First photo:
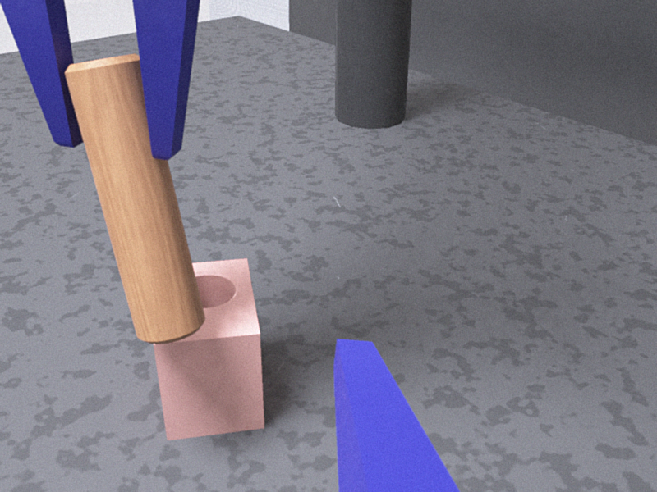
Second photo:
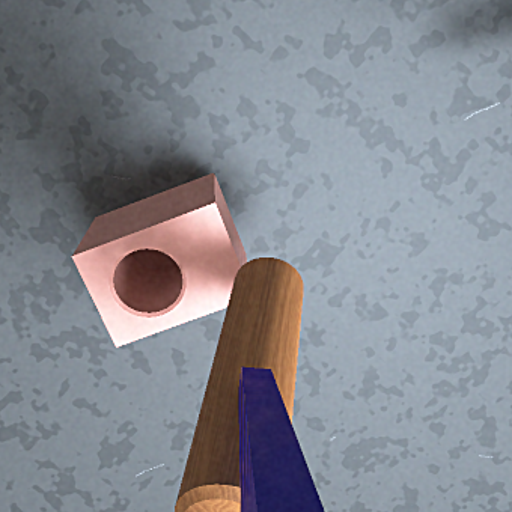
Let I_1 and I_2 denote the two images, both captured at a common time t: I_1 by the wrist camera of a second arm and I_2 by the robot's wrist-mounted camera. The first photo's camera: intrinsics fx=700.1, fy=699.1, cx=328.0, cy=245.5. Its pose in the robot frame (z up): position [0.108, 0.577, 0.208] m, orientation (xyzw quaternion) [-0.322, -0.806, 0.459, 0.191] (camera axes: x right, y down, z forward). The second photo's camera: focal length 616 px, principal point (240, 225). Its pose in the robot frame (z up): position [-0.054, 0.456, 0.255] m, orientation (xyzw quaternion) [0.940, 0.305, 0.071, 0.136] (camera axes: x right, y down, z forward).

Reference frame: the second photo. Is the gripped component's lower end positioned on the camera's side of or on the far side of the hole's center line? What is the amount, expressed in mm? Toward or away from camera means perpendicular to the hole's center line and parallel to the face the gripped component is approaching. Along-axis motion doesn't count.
Camera's side, 4.4 mm
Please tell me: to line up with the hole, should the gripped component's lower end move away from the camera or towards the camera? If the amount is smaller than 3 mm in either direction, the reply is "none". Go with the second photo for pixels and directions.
Away
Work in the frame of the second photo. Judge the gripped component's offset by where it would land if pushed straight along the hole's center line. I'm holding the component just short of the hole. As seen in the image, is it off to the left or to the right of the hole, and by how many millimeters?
To the right, 42.7 mm
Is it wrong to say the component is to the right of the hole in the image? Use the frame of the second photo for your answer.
No
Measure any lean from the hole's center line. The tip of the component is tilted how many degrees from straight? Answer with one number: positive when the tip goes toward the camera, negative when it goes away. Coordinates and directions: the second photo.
+13°
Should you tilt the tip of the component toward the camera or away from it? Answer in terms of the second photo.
away
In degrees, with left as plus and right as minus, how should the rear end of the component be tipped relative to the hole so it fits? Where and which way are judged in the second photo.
-11°
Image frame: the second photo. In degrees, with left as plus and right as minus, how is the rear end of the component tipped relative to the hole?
+11°
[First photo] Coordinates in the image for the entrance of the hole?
(204, 289)
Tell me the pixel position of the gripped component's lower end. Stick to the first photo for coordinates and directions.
(172, 331)
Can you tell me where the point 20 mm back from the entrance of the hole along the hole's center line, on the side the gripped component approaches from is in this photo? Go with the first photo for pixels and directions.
(200, 246)
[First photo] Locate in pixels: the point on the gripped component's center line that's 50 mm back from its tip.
(137, 192)
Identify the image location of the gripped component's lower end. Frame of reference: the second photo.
(269, 283)
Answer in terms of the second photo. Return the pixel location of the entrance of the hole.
(147, 282)
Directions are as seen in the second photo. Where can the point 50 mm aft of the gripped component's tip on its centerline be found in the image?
(251, 387)
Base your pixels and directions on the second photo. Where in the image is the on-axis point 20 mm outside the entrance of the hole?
(142, 306)
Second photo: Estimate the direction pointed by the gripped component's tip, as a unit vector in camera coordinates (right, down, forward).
[0.14, -0.49, 0.86]
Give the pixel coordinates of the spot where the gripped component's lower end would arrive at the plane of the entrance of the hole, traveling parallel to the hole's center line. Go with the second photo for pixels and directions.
(266, 271)
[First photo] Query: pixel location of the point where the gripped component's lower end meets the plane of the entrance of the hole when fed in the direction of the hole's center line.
(175, 356)
